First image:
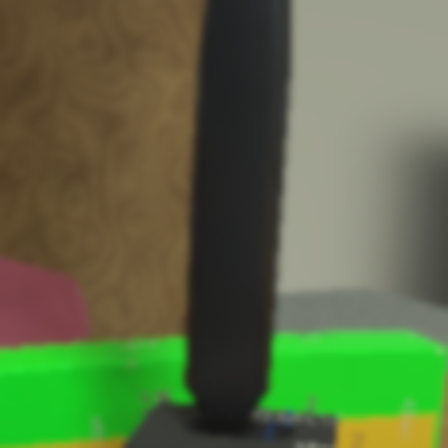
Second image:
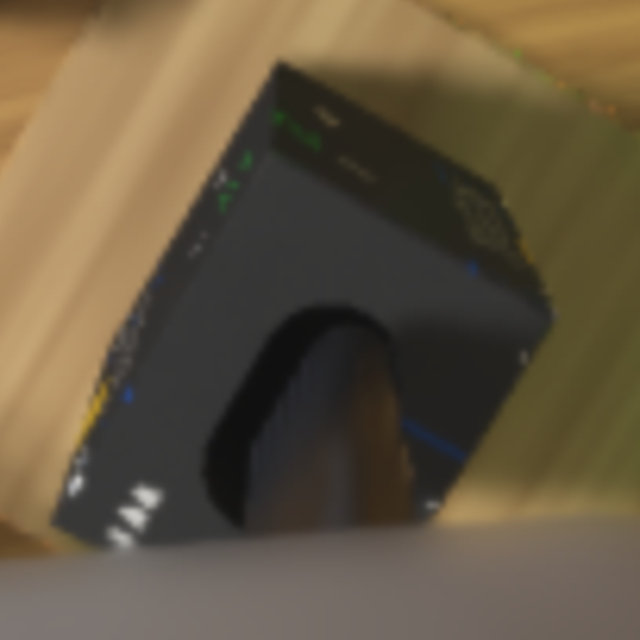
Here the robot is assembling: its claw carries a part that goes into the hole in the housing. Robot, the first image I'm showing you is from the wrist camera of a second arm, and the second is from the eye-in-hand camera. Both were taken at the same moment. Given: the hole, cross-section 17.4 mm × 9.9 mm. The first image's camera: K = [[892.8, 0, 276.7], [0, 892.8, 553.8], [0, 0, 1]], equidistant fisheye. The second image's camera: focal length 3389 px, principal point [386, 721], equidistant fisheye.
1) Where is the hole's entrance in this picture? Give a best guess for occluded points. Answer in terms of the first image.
[237, 427]
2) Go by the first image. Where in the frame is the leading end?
[225, 412]
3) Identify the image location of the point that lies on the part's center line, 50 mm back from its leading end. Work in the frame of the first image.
[243, 74]
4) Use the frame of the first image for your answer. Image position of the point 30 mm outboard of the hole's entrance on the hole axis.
[248, 228]
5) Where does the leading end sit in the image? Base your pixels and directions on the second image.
[321, 404]
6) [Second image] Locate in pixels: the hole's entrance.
[302, 421]
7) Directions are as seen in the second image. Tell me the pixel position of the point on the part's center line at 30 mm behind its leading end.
[323, 497]
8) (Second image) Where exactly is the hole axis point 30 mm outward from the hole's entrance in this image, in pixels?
[302, 515]
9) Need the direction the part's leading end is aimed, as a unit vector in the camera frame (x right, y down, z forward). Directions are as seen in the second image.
[-0.02, -0.27, 0.96]
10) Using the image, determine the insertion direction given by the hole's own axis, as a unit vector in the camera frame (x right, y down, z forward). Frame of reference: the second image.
[-0.02, -0.27, 0.96]
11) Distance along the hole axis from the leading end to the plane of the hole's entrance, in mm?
2 mm
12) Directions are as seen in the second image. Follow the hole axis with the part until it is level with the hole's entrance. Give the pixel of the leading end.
[321, 398]
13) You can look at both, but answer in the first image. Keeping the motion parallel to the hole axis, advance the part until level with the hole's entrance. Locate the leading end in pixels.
[224, 425]
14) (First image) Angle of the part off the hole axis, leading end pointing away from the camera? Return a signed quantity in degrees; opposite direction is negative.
0
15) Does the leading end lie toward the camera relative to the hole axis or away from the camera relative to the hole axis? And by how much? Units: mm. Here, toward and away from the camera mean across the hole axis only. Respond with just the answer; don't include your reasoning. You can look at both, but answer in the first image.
away, 1 mm
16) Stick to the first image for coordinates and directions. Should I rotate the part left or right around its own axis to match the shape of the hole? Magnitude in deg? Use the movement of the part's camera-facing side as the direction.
0°
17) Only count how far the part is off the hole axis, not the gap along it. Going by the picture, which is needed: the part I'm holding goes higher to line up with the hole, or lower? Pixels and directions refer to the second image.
lower
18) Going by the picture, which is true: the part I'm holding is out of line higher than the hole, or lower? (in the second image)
higher
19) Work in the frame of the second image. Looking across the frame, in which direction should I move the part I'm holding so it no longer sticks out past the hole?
To the left.
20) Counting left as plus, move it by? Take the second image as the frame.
1 mm
